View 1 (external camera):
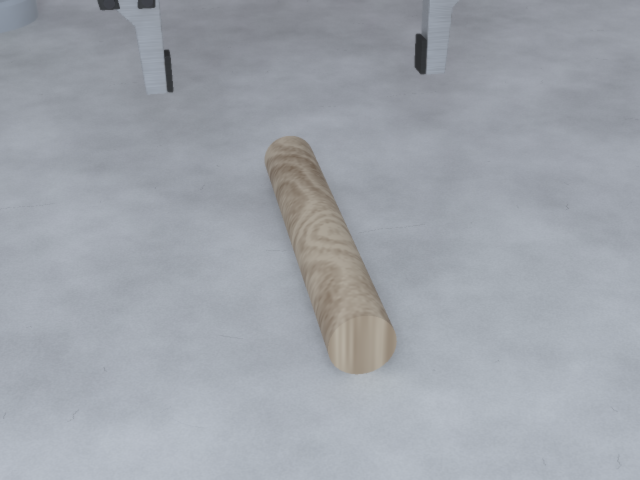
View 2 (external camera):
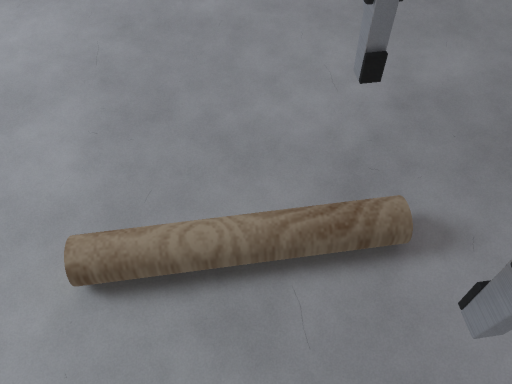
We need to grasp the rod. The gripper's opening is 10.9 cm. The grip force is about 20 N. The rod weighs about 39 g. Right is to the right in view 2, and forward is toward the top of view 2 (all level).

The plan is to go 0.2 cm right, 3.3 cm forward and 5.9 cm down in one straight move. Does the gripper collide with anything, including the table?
Yes
